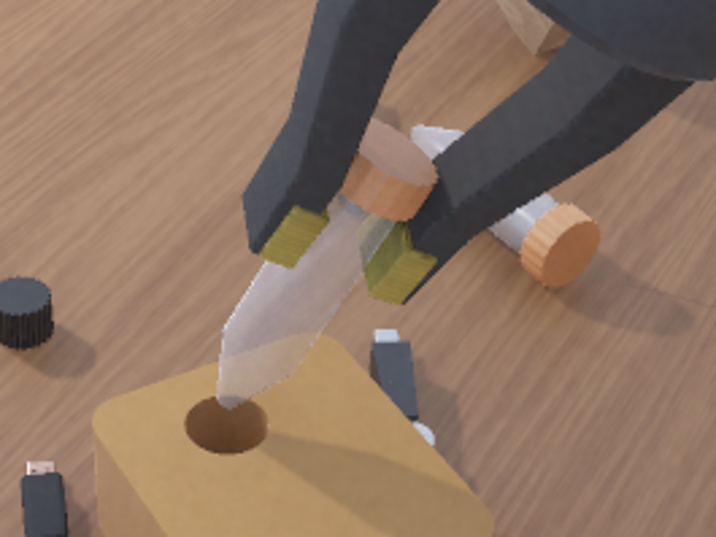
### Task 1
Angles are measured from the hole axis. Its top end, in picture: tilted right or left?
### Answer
right
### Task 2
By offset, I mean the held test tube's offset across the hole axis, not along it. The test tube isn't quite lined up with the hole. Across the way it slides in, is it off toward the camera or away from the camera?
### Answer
away
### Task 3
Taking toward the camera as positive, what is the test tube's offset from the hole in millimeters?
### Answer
-2 mm
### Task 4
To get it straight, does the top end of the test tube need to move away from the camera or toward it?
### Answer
Toward
